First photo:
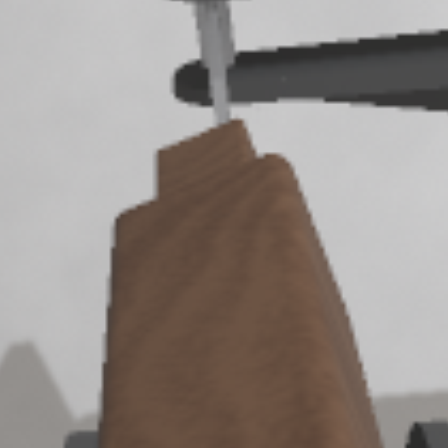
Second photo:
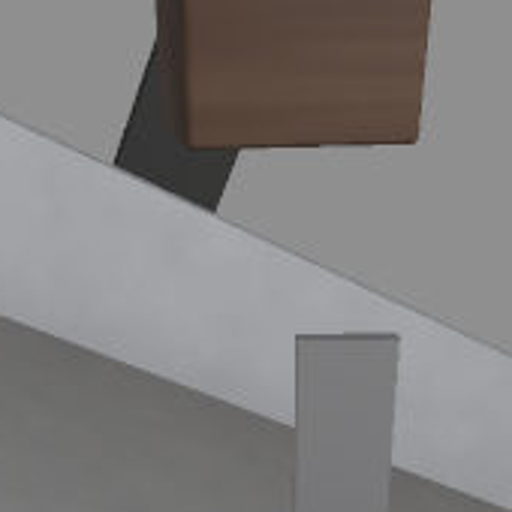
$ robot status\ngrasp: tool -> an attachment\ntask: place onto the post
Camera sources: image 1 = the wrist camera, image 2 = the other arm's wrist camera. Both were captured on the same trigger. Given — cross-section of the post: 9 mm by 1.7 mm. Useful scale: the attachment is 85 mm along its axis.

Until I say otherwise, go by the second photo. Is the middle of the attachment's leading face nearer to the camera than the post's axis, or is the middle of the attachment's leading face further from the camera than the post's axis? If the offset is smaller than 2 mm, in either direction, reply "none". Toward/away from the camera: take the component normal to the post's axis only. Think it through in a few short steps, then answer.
The second photo: leading end at [287, 134], post at [347, 336]
The first photo: leading end at [226, 204], post at [221, 115]
Let g be the gap along the axis, d the offset away from the second photo's camera, and s the offset to the right in the second photo
s ≈ -5.4 mm
In the second photo it looks 14.7 mm out along the axis: 0.95 g + 0.31 d + 0.01 s = 14.7
In the first photo it looks -0.3 mm across the axis (right is positive): -1.0 d + 0.01 s = -0.3
Solving: g = 15.5 mm, d = 0.2 mm
Answer: none
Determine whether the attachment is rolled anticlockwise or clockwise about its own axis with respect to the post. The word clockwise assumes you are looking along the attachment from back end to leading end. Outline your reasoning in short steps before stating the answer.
Across its leading end, its midline runs from [171, 137] to [396, 131]
Matched to the post, that would run from [170, 132] to [402, 136]
So it's rolled about 14° anticlockwise
Answer: Anticlockwise
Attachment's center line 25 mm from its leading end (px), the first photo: [236, 292]
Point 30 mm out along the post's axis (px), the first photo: [229, 208]
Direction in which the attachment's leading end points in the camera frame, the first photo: [-0.03, -0.56, 0.83]
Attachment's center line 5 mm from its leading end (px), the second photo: [288, 58]
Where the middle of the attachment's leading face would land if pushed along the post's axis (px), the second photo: [286, 334]
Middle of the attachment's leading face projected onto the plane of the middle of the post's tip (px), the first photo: [222, 157]
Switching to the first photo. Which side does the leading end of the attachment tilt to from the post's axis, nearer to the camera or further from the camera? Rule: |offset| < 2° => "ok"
ok
